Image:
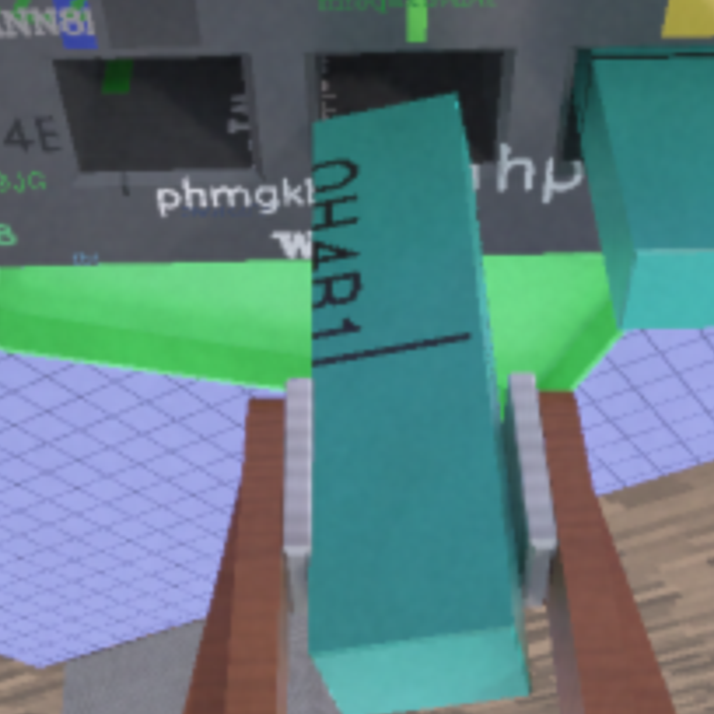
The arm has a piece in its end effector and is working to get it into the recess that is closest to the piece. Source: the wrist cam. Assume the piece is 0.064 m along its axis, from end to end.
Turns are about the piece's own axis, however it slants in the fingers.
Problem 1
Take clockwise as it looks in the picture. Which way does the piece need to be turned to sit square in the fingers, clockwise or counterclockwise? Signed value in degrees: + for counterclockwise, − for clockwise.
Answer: -12.3
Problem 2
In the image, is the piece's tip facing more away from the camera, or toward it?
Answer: Away
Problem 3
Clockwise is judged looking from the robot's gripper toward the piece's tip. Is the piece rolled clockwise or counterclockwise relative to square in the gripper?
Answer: Counterclockwise
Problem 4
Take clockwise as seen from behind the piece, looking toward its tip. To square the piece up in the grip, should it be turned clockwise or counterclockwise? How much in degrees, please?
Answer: 12.3° clockwise
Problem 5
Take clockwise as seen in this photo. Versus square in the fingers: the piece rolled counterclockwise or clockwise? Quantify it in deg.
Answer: 12.3° counterclockwise
